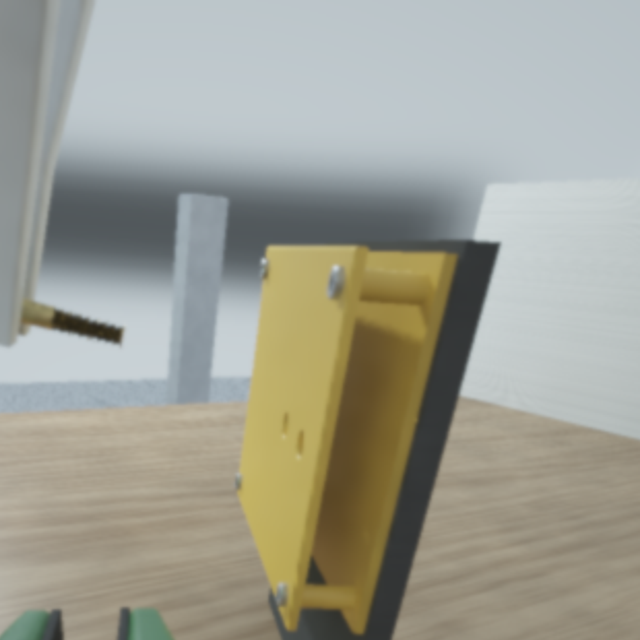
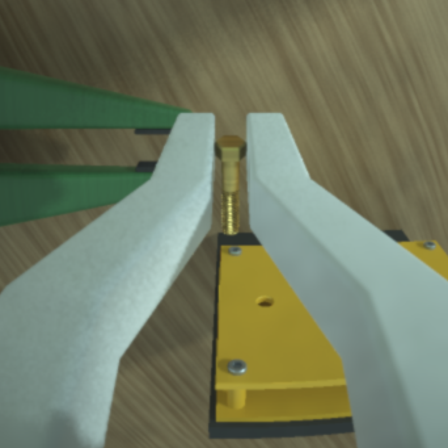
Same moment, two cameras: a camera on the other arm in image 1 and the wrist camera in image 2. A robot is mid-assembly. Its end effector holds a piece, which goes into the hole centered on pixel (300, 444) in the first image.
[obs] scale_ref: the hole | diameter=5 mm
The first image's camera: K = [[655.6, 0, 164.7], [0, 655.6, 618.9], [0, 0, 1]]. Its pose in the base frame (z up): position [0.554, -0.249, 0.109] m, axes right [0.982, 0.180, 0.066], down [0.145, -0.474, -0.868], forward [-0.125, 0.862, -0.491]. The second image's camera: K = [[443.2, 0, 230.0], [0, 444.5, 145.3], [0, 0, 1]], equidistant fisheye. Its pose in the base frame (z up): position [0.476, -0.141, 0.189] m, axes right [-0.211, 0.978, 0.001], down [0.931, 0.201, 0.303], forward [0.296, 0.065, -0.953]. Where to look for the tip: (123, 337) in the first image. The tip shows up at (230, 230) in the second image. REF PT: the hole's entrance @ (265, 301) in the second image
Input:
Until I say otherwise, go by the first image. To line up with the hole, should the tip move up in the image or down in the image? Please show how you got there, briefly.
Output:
Tip at (123, 337), hole at (300, 444)
Gap along the axis ≈ 36.5 mm
Pushed straight in, it lands at (331, 351)
Its miss has a component of 94.4 px up in the image
Scale that way ≈ 5.58 px/mm
Offset = 94.4 / 5.58 = 16.9 mm
Answer: Down

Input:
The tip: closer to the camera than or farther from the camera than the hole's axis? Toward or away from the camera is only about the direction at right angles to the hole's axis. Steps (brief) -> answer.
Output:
The first image: tip at (123, 337), hole at (300, 444)
The second image: tip at (230, 230), hole at (265, 301)
Let g be the gap along the axis, d the offset away from the first image's camera, and s the offset downward in the first image
s ≈ -16.9 mm
In the first image it looks 31.8 mm out along the axis: 0.97 g + 0.23 d + 0.01 s = 31.8
In the second image it looks -9.3 mm across the axis (right is positive): 0.96 d - 0.28 s = -9.3
Solving: g = 36.4 mm, d = -14.6 mm
Answer: Closer

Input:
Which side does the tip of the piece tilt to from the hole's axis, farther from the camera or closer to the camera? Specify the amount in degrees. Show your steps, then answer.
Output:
If it were straight, the piece would be seen about 92° from end-on
It's seen about 90° from end-on
Its back end leans 92 - 90 = 2° closer to the camera, so its tip points farther from the camera
Answer: Farther, 2 deg

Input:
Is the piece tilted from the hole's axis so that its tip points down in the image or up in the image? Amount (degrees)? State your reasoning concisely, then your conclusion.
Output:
Tip at (123, 337)
10 mm back along its center line: (65, 322)
If it were straight, that would be at (65, 333)
The difference has a component of 11.1 px up in the image
At about 6.37 px/mm, that's 11.1 / 6.37 = 1.7 mm
Its back end leans asin(1.7 / 10) = 10° that way, so its tip points down in the image
Answer: Down, 10 deg
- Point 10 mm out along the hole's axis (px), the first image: (251, 441)
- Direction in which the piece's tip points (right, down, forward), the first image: [0.97, 0.20, 0.15]
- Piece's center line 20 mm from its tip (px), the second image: (230, 157)
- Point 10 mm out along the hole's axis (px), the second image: (266, 275)
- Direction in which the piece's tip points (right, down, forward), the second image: [0.00, 0.88, 0.47]
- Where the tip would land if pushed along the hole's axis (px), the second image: (229, 342)

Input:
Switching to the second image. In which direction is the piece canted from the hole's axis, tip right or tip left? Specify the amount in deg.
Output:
0 deg
